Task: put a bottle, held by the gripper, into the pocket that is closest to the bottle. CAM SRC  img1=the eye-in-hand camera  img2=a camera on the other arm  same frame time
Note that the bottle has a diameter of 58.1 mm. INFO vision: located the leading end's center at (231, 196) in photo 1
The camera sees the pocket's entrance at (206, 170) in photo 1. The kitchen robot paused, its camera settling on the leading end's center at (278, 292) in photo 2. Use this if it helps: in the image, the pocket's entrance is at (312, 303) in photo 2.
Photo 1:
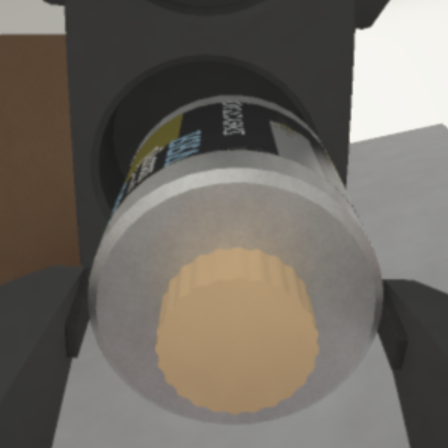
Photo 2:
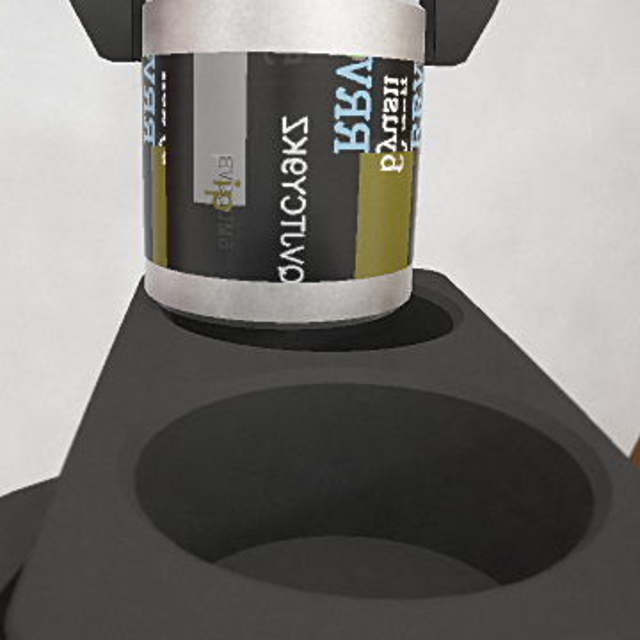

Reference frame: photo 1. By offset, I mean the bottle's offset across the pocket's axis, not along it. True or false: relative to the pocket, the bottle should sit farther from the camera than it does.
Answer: False
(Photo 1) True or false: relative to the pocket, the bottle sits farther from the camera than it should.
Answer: True
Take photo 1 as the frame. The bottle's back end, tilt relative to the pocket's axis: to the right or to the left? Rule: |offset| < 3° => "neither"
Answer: neither
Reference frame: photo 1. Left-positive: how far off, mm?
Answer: -7 mm
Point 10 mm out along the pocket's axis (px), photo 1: (205, 183)
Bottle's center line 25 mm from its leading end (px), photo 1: (233, 233)
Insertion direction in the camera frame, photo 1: [0.06, -0.38, 0.92]
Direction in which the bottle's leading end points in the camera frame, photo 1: [0.07, -0.38, 0.92]
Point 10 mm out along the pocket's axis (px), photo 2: (314, 257)
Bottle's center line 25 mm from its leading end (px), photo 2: (280, 180)
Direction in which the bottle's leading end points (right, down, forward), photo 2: [-0.02, 0.92, 0.40]
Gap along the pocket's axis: 0 mm
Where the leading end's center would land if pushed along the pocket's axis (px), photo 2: (278, 294)
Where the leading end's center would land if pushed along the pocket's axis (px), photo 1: (231, 196)
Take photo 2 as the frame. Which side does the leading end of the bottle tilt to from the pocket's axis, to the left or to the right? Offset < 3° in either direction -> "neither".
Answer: neither
